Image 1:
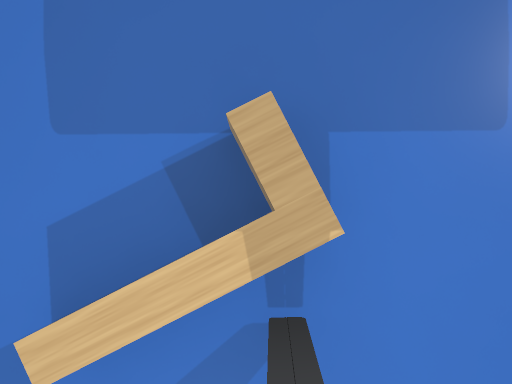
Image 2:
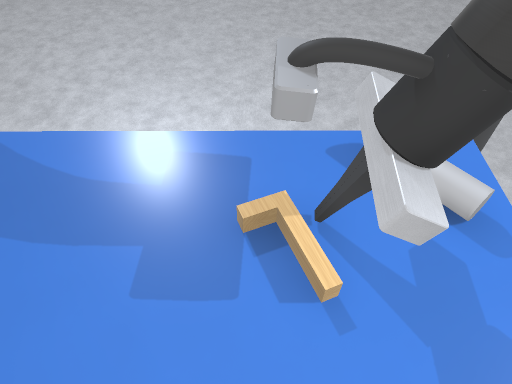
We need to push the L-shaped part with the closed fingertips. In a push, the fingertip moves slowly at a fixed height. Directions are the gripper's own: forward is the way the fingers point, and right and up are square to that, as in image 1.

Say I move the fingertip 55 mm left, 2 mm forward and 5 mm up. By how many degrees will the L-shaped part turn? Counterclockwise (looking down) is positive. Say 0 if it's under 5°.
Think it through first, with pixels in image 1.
The push goes from [286, 322] to [128, 307].
In image 1, it goes mostly left.
The center of mass is at [207, 250].
The push's line passes below the center of mass.
Pushing left, below the center of mass, turns it clockwise.
Answer: -11
